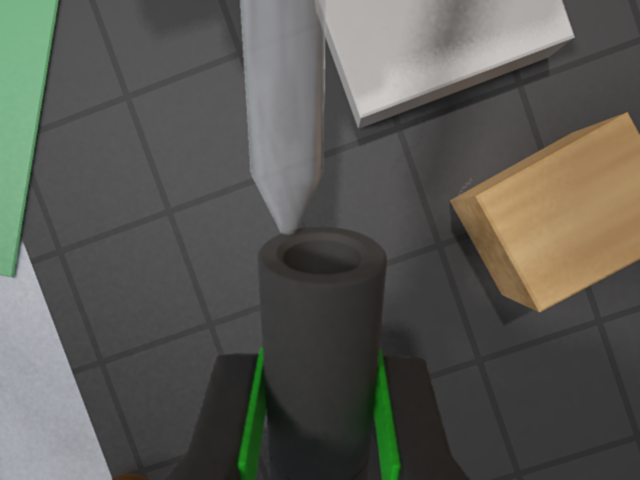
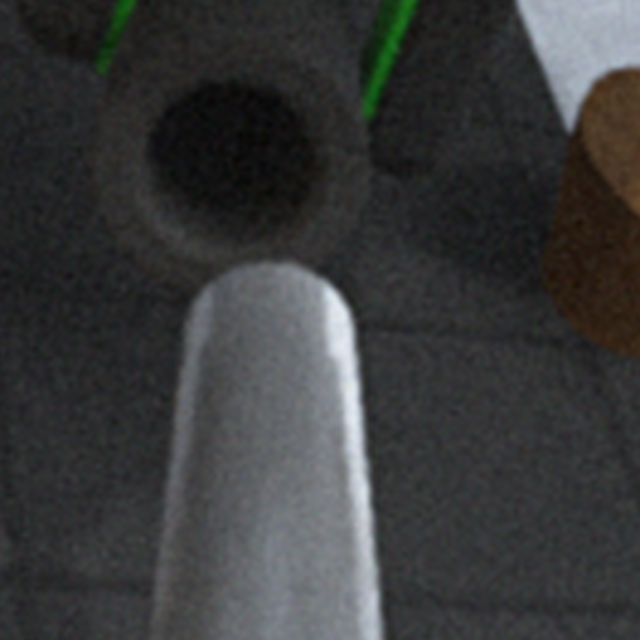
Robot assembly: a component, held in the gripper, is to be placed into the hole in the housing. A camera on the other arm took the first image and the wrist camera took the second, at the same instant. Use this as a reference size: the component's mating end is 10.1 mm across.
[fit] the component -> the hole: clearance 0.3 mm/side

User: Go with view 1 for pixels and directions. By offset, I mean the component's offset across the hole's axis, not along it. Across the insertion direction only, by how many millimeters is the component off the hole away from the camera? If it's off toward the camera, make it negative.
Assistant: +7 mm

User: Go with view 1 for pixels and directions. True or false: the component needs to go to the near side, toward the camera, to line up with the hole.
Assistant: True

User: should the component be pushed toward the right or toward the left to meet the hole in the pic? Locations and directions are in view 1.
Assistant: toward the right
